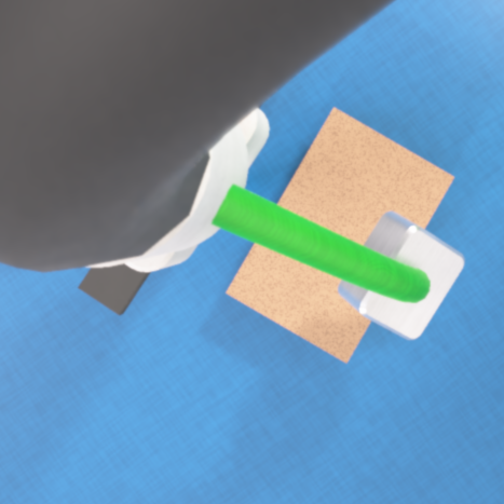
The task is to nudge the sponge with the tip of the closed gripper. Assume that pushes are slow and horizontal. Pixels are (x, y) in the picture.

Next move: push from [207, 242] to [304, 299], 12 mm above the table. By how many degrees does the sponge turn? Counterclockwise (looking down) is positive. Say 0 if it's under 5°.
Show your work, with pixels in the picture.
In the picture, it goes mostly right.
The center of mass is at [341, 234].
The push's line passes below the center of mass.
Pushing right, below the center of mass, turns it counterclockwise.
Answer: 27
